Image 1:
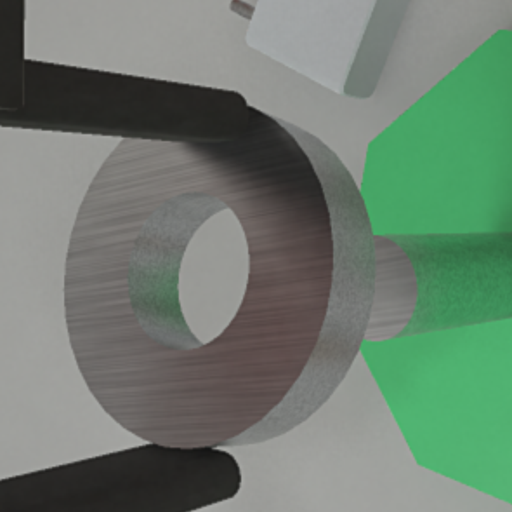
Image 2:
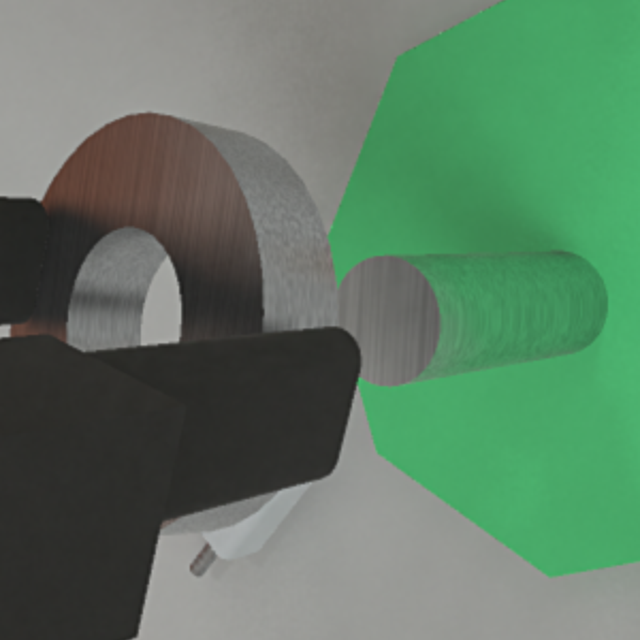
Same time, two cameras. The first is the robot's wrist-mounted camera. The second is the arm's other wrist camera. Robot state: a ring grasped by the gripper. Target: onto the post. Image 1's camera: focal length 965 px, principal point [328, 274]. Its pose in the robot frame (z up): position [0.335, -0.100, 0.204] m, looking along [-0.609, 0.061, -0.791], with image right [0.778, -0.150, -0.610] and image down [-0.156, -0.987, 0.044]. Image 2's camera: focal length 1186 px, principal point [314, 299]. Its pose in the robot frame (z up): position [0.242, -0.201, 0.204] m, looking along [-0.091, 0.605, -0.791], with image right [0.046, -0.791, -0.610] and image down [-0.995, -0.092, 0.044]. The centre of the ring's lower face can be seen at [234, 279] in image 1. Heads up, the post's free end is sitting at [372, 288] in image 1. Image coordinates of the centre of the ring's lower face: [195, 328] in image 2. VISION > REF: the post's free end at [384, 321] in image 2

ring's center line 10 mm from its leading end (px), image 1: [196, 272]
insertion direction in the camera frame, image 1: [0.61, -0.04, 0.79]
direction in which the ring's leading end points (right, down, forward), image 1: [0.54, 0.11, 0.84]
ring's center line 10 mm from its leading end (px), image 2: [137, 324]
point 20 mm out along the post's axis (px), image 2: [310, 328]
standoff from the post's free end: 41 mm
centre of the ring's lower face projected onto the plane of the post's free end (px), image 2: [366, 312]
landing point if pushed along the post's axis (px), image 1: [373, 269]
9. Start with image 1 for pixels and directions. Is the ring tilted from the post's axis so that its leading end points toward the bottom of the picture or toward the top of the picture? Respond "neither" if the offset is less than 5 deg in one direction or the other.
down
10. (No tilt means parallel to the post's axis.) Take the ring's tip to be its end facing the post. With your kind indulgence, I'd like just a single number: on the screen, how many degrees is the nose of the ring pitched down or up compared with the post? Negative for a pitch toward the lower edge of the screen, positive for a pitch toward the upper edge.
-9°
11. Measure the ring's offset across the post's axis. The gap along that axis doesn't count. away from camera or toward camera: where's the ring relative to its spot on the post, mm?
toward camera, 1 mm
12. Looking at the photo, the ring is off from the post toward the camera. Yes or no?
Yes
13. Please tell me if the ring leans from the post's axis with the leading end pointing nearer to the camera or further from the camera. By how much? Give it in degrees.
further, 6 deg
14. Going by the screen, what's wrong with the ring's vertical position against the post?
It's high
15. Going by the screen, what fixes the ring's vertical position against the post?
Bring it lower
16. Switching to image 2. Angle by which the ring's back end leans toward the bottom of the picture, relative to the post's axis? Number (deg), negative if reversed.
-8
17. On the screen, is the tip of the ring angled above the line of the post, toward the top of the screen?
No
